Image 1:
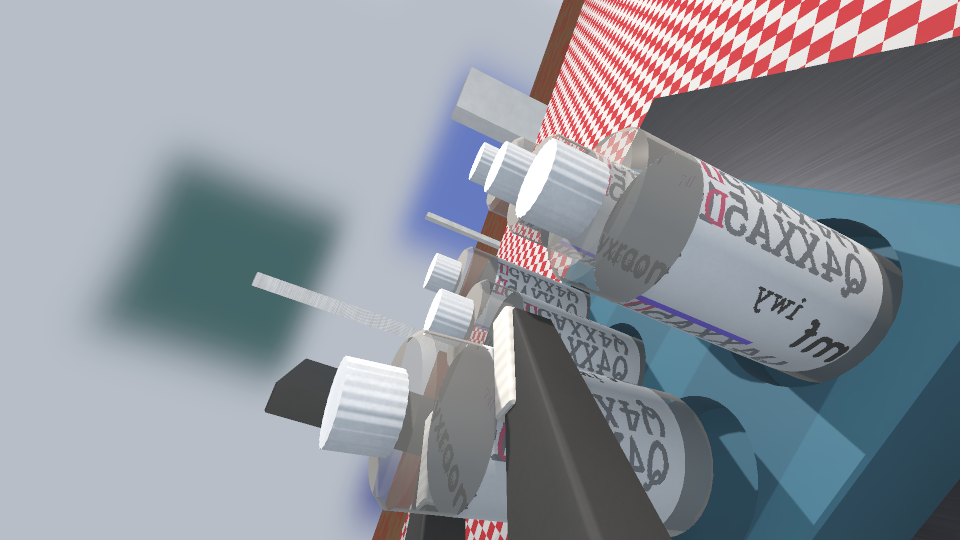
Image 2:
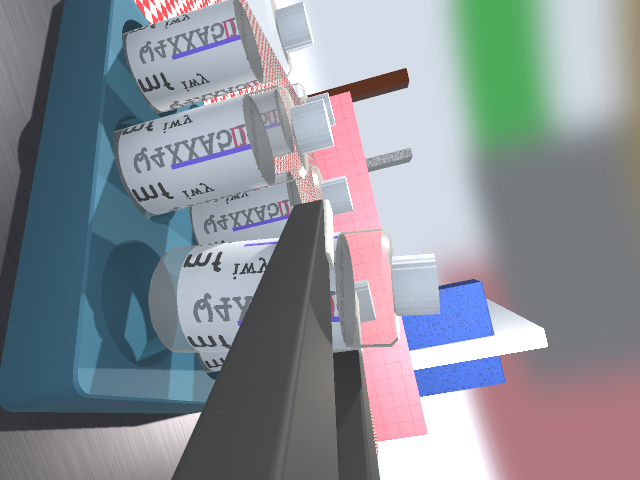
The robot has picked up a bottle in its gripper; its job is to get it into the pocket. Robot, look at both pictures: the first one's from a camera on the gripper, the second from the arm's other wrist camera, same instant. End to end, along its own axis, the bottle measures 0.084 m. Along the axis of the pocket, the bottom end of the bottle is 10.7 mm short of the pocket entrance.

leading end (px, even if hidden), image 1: (659, 460)
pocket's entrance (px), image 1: (686, 474)
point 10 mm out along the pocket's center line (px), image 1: (656, 465)
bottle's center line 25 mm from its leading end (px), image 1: (582, 446)
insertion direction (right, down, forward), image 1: [0.91, 0.36, 0.23]
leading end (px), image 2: (177, 299)
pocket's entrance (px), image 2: (144, 301)
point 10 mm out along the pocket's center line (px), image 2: (172, 295)
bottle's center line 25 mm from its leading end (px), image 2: (246, 295)
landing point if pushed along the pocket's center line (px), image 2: (148, 305)
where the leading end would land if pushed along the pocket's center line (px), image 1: (692, 471)
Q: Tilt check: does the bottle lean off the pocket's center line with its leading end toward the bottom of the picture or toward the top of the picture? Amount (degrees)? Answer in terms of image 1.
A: 6° up
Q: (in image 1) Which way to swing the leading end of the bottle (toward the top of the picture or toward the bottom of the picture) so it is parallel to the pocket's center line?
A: down
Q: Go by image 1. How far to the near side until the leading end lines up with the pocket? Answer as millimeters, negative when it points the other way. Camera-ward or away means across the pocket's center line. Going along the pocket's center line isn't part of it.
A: -1.7
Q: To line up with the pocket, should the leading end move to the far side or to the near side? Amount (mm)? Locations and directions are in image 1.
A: 1.7 mm to the far side
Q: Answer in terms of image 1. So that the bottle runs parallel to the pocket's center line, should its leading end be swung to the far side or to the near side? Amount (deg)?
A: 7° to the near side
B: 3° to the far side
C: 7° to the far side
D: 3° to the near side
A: A
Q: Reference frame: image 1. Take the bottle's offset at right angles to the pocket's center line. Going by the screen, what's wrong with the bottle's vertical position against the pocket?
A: It's high
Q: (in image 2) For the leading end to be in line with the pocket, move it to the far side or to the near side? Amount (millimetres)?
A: 1.5 mm to the near side
